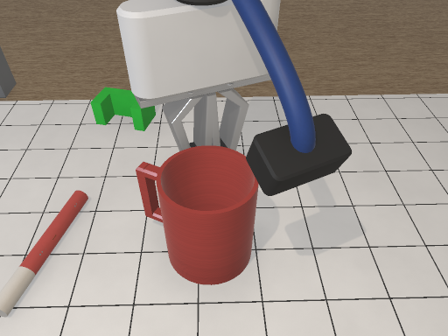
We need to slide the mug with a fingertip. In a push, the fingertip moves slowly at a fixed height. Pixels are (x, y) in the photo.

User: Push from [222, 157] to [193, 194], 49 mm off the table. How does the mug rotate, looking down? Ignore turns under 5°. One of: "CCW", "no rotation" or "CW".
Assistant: CCW
